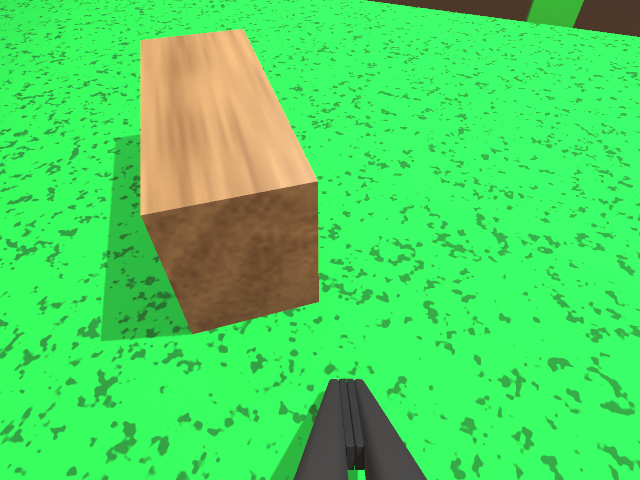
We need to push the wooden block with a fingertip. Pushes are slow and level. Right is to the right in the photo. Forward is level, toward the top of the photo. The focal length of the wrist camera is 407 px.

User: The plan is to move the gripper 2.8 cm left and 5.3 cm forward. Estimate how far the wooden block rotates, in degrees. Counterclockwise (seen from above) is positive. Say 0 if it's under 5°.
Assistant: 0

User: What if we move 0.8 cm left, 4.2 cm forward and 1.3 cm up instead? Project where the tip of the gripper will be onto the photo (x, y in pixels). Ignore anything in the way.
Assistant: (321, 267)

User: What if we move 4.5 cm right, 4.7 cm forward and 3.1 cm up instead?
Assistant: (469, 222)
